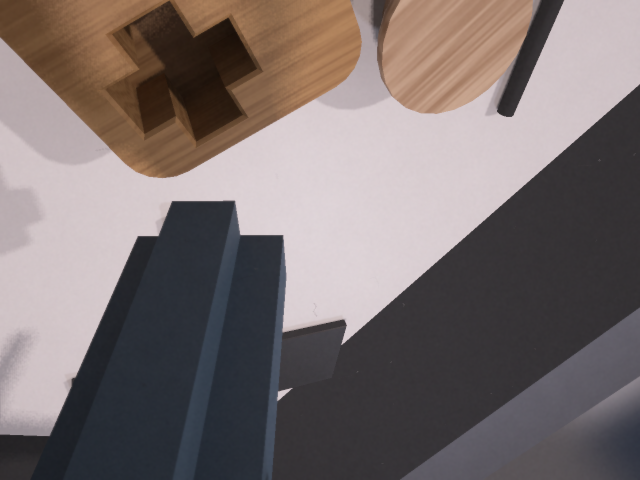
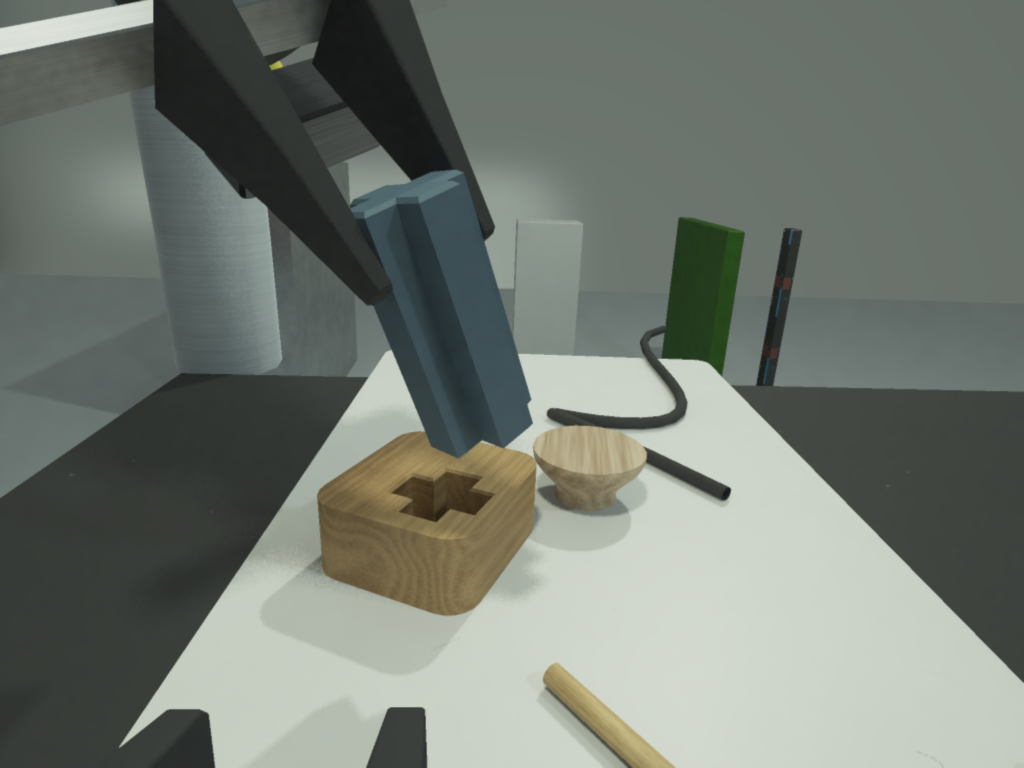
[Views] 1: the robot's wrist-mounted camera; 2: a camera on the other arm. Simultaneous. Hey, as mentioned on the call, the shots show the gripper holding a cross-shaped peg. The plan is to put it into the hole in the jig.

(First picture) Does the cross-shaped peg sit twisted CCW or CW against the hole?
It sits twisted 23° CW.
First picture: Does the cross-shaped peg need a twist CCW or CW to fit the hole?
It needs a 23° twist CCW.
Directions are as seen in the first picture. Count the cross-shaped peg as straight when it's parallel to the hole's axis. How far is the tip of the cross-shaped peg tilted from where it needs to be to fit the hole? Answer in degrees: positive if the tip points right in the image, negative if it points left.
+19°
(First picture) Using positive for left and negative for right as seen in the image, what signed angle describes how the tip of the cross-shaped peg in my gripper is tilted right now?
-19°
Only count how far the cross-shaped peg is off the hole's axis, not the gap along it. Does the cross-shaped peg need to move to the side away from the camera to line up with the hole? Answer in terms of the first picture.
No
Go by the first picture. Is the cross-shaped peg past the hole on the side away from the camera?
Yes
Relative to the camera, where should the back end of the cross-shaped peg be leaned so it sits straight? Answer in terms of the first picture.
Away from the camera
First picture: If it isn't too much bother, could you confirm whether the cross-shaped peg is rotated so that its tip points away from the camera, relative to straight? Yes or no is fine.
Yes
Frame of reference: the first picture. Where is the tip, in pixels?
[215, 253]
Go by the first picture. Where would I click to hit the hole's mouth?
[184, 80]
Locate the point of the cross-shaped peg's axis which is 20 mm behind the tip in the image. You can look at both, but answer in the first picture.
[199, 321]
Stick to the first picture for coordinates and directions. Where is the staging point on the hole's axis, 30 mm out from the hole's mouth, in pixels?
[206, 148]
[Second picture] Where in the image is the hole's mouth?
[441, 492]
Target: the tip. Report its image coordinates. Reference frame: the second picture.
[483, 426]
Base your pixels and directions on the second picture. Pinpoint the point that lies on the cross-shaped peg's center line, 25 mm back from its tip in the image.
[459, 357]
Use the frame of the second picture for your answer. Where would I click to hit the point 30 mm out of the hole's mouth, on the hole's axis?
[441, 415]
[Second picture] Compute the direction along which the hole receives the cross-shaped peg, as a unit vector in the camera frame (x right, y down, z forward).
[-0.04, 0.94, 0.33]
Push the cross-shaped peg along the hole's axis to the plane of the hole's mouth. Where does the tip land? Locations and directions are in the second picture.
[481, 524]
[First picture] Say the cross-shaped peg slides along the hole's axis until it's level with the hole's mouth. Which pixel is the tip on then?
[191, 165]
